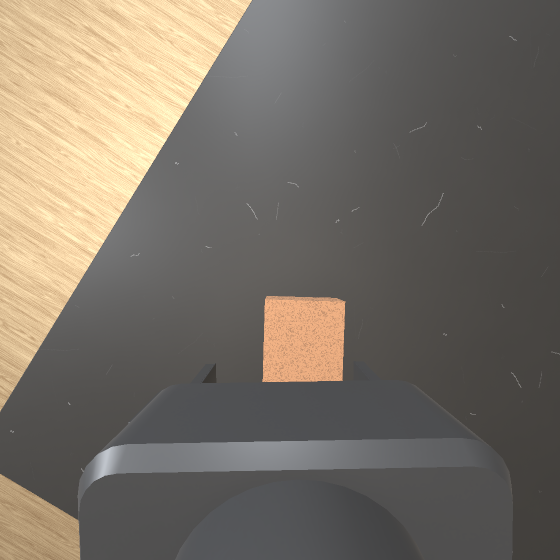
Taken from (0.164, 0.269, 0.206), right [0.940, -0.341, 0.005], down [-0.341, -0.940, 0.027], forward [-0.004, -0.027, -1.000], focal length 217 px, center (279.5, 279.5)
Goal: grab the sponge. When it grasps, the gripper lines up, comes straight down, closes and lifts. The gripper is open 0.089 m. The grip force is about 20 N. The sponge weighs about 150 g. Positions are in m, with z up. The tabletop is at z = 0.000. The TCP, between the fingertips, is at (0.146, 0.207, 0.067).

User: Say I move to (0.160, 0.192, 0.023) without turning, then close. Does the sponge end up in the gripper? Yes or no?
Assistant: Yes

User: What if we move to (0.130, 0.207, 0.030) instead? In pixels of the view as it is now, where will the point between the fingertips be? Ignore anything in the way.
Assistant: (265, 359)

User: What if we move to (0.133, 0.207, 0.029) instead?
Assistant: (268, 357)

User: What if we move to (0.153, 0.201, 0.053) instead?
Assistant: (296, 368)

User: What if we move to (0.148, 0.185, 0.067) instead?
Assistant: (300, 404)

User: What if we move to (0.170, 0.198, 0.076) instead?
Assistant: (326, 380)

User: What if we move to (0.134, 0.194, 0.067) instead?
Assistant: (274, 398)
